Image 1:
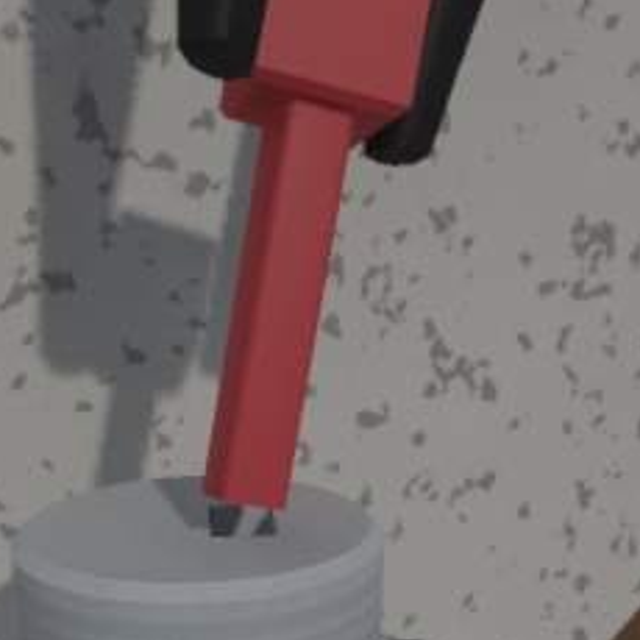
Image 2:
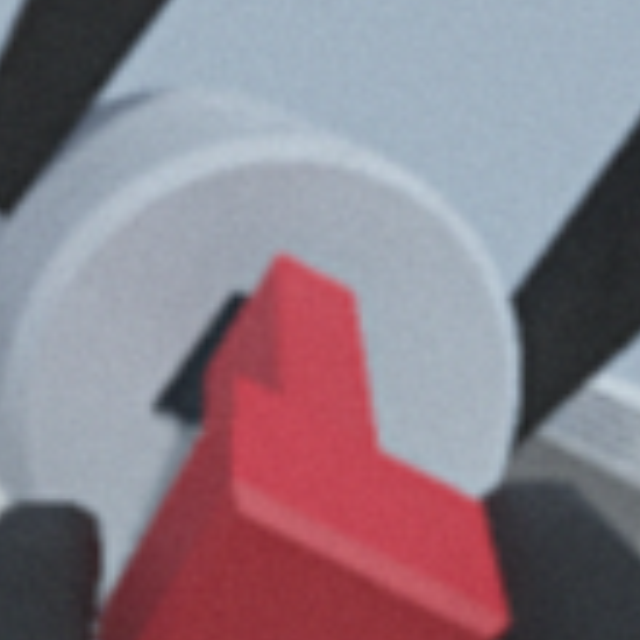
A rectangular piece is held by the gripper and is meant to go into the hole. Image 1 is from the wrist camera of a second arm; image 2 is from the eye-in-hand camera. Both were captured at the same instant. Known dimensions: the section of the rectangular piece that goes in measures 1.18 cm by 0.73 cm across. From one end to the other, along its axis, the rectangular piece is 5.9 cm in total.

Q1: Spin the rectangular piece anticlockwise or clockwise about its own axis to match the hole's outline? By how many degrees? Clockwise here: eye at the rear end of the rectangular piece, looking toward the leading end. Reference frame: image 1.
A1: 9 deg clockwise
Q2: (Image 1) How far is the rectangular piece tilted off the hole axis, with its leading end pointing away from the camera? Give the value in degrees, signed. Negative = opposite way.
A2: -14
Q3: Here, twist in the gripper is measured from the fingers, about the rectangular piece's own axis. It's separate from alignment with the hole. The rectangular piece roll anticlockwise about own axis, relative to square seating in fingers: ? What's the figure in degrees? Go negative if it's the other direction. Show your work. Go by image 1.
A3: Across its leading end, its midline runs from [209, 496] to [272, 506]
Square in the fingers, that would run from [217, 498] to [264, 504]
So it's rolled about 31° clockwise
Answer: -31
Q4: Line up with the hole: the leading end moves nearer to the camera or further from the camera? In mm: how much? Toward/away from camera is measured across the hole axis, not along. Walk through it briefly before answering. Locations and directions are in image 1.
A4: Image 1: leading end at [241, 501], hole at [242, 520]
Image 2: leading end at [281, 336], hole at [227, 374]
Let g be the gap along the axis, d the offset away from image 1's camera, and s the offset to the right in image 1
s ≈ 0.0 mm
In image 1 it looks 2.1 mm out along the axis: 0.95 g + 0.3 d = 2.1
In image 2 it looks -5.0 mm across the axis (down is positive): 1.0 d + 0.08 s = -5.0
Solving: g = 3.8 mm, d = -5.0 mm
Answer: 5.0 mm further
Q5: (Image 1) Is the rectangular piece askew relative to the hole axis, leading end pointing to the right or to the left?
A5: left
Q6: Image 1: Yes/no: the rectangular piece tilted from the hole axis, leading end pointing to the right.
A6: no
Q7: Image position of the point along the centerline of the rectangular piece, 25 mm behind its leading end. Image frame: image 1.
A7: [281, 271]
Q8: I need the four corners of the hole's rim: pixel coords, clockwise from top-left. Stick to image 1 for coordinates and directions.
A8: [208, 506], [271, 504], [279, 535], [210, 537]
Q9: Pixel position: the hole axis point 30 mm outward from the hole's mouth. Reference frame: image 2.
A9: [357, 491]
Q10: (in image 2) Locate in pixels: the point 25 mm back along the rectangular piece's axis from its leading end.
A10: [286, 451]
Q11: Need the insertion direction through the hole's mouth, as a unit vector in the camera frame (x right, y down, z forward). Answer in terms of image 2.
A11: [-0.33, -0.26, 0.91]
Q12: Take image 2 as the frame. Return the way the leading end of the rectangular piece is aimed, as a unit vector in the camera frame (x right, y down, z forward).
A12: [-0.04, -0.32, 0.95]
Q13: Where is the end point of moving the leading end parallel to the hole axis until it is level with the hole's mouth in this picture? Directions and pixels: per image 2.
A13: [267, 324]
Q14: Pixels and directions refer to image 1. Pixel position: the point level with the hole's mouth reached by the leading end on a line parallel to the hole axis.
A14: [242, 533]
